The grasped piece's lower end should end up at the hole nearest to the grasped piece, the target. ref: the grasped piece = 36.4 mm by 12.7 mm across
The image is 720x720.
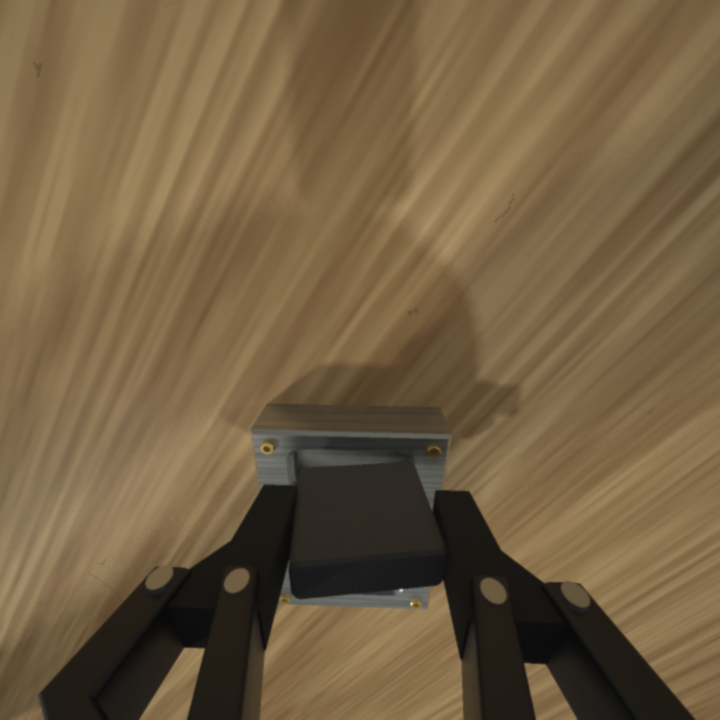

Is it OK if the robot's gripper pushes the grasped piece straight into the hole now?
Not yet. Tilt the grasped piece's back end 7° left, pivoting on its leading end. Shift the grasped piece 2.6 mm left. Then slide it straight in.
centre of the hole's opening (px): (350, 472)
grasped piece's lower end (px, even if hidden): (358, 478)
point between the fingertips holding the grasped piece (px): (365, 505)
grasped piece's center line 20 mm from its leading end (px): (365, 535)
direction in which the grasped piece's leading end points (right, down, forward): [-0.10, -0.38, 0.92]
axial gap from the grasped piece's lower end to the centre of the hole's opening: 2.4 mm
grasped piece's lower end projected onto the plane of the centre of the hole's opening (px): (358, 473)
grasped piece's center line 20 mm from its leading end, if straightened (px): (355, 533)
